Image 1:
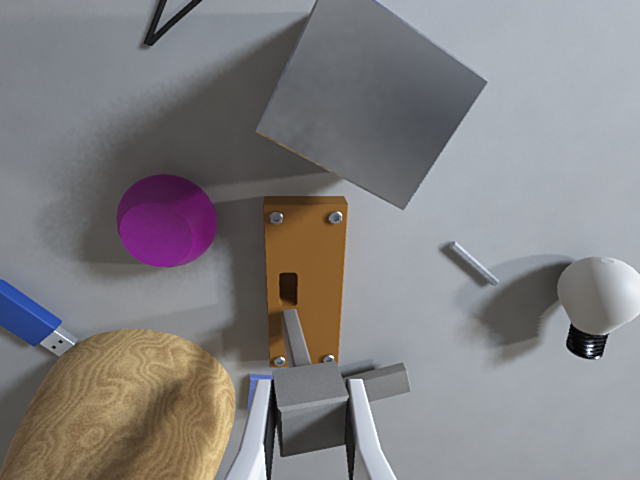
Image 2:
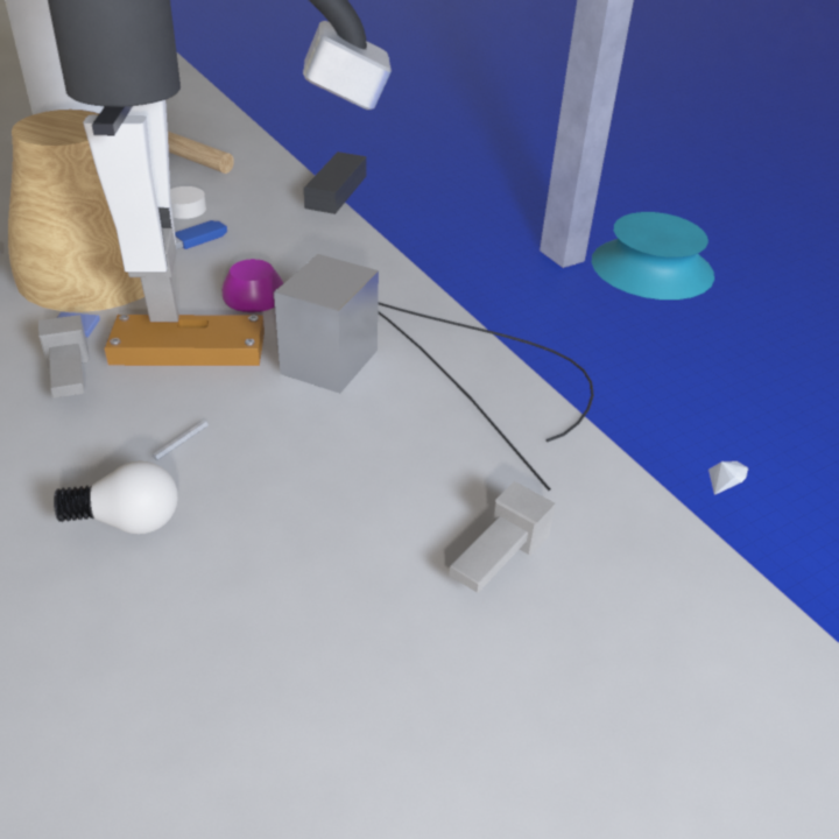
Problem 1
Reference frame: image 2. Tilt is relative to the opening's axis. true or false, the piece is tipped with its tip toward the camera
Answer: false
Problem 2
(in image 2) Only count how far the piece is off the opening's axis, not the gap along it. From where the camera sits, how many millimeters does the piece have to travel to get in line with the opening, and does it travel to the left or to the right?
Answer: 16.4 mm, to the right
